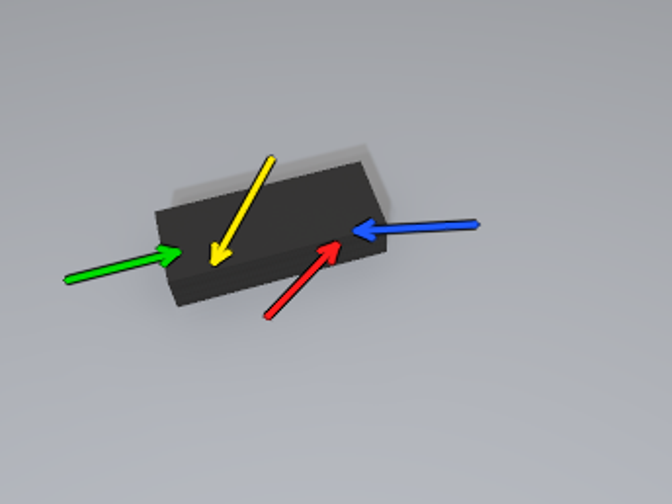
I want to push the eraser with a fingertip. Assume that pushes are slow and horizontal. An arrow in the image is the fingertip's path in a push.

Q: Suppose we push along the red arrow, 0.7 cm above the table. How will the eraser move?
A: It slides, and turns counterclockwise by about 20° (seen from above).
